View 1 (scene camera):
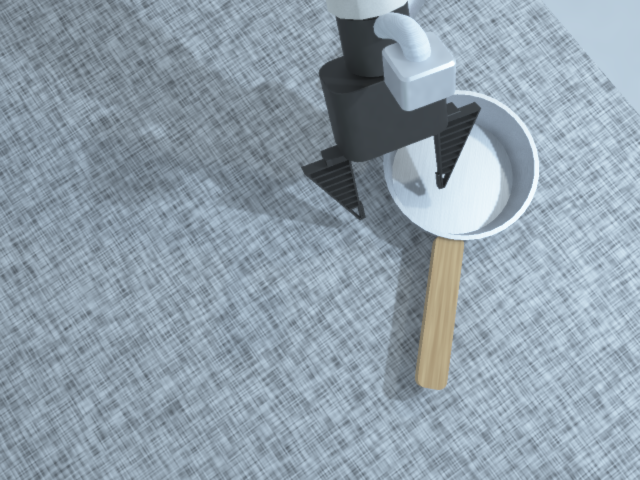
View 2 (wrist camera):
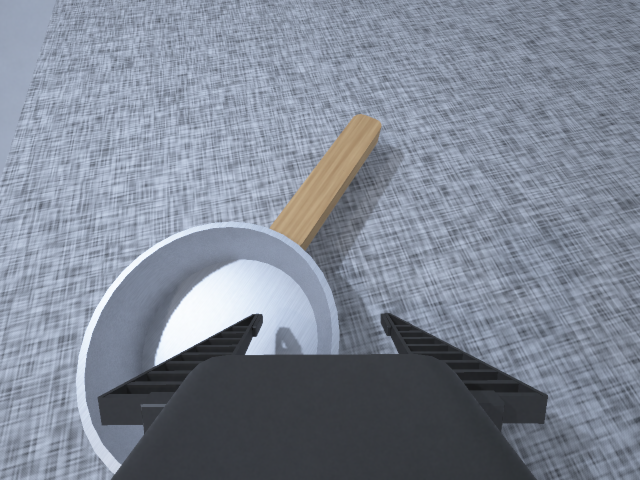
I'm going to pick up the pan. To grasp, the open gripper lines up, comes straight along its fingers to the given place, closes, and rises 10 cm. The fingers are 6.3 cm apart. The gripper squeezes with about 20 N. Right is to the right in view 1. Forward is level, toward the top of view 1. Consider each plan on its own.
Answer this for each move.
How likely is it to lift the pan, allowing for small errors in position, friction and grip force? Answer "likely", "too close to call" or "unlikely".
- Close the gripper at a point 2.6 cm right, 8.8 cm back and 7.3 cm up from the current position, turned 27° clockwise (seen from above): unlikely
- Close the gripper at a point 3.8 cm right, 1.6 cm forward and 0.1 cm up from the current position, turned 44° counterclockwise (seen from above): unlikely
